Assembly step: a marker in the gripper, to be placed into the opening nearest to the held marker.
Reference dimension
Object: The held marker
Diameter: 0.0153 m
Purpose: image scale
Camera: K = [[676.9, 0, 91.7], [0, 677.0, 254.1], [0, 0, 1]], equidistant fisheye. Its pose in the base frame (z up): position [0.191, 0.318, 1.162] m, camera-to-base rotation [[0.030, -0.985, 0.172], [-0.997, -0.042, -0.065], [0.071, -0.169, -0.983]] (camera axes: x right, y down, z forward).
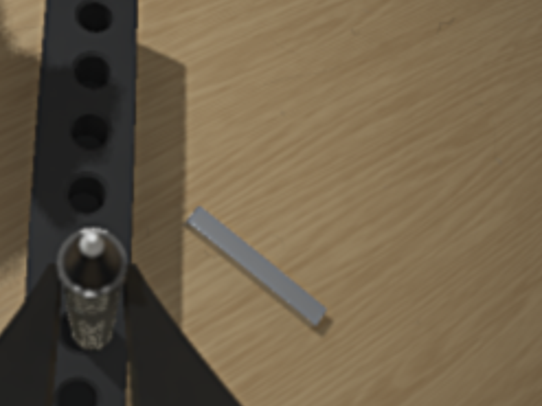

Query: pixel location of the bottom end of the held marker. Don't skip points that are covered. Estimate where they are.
(92, 334)

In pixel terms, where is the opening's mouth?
(81, 330)

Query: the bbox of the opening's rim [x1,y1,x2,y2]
[61, 310, 101, 350]

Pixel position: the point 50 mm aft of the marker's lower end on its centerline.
(92, 315)

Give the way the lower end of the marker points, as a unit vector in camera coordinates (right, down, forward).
[0.00, 0.24, 0.97]

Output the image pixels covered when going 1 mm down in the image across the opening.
2.5

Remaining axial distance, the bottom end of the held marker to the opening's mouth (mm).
Hard to tell from nearly end-on: about 0 to 27 mm. A side view would settle it.

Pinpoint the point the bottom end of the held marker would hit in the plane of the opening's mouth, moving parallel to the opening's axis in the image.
(91, 334)

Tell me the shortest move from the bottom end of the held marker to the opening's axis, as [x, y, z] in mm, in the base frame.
[1.5, 4.3, 0.0]

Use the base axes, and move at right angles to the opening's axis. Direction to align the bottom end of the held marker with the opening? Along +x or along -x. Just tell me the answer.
+x

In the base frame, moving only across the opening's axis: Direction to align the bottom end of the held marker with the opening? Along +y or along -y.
+y

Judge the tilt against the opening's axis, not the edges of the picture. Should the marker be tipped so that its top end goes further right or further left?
right

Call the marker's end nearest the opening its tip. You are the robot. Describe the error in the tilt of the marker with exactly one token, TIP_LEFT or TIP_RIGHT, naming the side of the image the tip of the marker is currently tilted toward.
TIP_RIGHT

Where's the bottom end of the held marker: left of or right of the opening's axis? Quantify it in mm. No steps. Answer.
Right, 4.3 mm

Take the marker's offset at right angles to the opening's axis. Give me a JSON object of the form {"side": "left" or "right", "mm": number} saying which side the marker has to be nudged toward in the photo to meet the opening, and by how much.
{"side": "left", "mm": 4.3}

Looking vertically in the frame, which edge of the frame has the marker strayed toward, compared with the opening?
The bottom edge

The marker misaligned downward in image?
Yes

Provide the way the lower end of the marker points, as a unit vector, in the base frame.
[-0.07, -0.07, -0.99]

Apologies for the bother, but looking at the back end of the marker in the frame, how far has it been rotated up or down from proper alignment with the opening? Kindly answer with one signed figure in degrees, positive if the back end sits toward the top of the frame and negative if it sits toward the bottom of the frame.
+4°

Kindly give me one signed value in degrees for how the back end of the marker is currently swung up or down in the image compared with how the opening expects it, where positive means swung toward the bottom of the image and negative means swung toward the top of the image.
-4°

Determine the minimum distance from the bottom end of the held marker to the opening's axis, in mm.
4.6 mm
